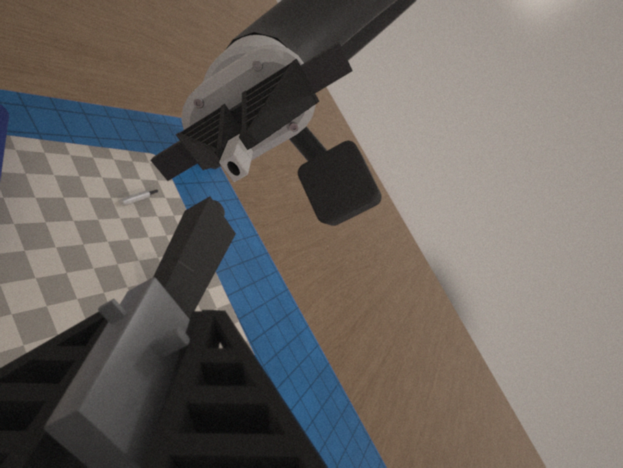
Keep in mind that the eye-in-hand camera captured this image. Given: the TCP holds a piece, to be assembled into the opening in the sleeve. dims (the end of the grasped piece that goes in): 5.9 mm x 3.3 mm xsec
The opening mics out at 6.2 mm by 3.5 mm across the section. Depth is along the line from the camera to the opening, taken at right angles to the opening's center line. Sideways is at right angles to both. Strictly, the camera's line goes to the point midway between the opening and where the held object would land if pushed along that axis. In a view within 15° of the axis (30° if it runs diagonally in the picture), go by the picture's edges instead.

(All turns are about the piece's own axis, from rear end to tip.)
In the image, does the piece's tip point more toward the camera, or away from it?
away
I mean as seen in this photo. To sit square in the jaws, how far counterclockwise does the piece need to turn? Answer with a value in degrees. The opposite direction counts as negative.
-30
